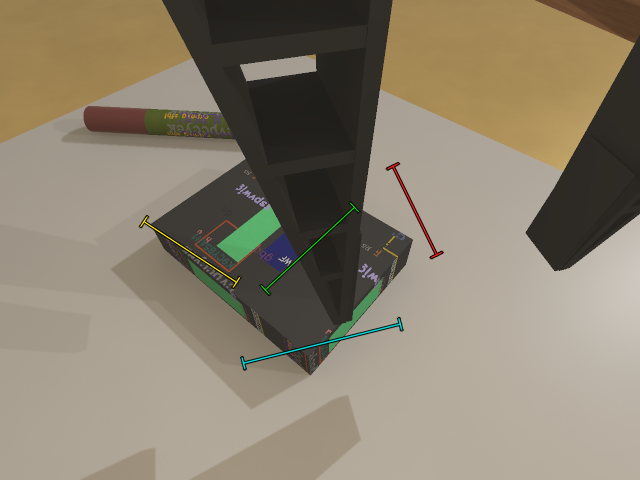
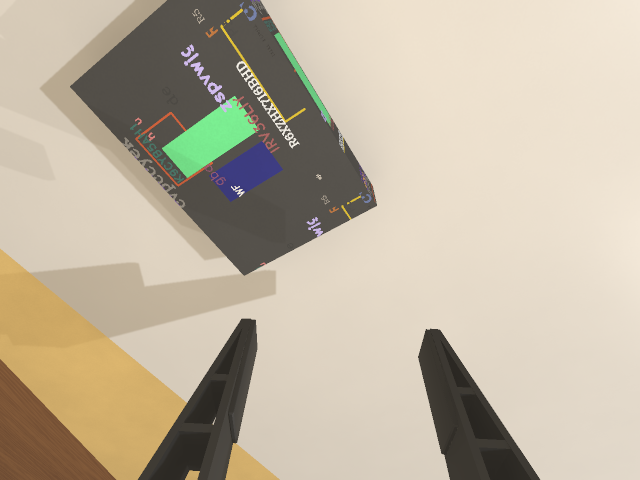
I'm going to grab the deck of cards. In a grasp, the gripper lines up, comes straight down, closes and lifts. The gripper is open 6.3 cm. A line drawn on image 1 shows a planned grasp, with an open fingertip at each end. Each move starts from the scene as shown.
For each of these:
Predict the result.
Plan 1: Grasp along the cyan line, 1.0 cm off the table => It slips out as the fingers close.
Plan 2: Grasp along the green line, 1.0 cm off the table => A finger hits the deck of cards on the way in.
